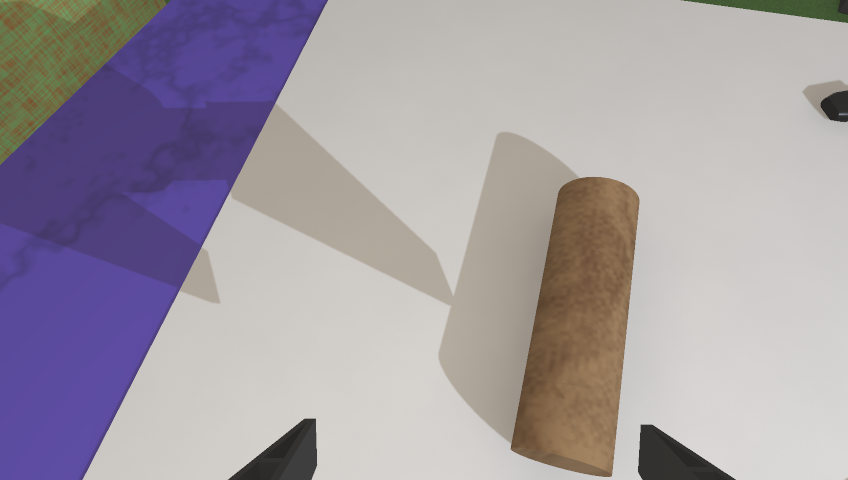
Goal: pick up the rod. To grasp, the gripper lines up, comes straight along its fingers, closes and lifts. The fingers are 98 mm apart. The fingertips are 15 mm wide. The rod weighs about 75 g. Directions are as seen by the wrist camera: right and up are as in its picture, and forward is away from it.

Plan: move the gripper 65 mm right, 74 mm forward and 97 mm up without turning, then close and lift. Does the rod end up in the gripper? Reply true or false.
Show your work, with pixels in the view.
Open fingertips: (493, 163) and (713, 163)
Their height above the table: 35 mm
Way in: clear.
The fingers overlap it by 7 mm from their tips.
They meet a corner or a slope.
That's too steep for friction to hold.
Answer: false
